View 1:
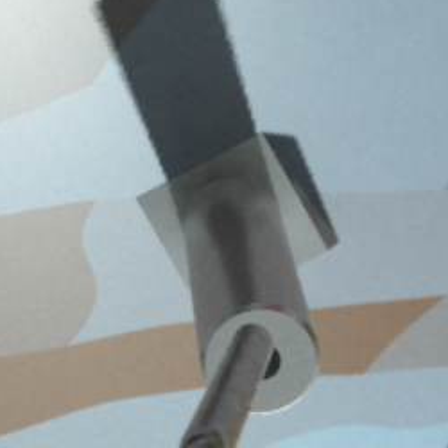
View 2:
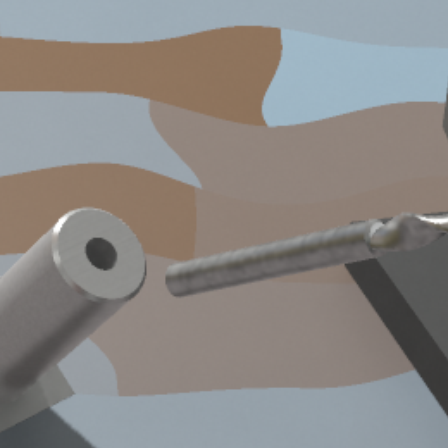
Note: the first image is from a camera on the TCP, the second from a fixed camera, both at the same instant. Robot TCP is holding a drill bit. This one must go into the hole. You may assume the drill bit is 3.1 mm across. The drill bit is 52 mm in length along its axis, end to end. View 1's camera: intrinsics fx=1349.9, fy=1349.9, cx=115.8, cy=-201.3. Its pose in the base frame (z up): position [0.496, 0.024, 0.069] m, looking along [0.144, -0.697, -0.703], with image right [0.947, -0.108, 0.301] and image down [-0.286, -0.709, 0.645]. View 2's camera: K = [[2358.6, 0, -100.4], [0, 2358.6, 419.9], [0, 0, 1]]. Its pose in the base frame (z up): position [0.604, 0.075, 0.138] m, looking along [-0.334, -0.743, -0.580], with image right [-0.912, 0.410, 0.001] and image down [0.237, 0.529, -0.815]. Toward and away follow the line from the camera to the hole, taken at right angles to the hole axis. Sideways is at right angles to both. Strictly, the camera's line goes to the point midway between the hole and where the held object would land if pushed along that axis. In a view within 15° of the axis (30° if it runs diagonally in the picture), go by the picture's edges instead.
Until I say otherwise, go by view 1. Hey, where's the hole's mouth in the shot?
x=260, y=361

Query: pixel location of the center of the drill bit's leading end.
x=253, y=343

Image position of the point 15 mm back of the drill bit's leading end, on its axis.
x=224, y=408

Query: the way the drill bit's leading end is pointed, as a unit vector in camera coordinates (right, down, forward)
[0.22, 0.11, 0.97]

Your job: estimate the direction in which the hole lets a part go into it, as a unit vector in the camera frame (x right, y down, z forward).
[-0.01, -0.15, 0.99]

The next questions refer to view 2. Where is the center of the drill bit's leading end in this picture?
x=175, y=280

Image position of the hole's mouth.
x=101, y=253

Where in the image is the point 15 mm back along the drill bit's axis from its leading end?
x=301, y=254

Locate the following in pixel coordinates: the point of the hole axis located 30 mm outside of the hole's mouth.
x=273, y=93

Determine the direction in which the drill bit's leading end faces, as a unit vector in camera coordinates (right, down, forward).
[-0.61, 0.10, 0.79]

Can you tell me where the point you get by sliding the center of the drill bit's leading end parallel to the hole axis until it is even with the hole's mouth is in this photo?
x=126, y=322

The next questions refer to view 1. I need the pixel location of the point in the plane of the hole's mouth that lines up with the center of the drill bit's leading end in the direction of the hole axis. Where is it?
x=241, y=283

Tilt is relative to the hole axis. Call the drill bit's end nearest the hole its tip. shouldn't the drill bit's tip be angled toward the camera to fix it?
yes

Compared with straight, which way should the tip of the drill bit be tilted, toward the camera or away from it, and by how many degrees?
Toward the camera, 17°

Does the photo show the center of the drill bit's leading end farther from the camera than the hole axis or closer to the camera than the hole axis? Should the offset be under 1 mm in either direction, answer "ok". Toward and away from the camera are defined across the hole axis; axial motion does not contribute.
closer

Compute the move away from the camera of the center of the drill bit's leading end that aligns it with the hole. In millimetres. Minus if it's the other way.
7.1

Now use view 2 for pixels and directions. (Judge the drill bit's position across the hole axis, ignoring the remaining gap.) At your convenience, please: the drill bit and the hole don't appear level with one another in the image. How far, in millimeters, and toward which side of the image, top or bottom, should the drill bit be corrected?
Toward the top, 6.3 mm
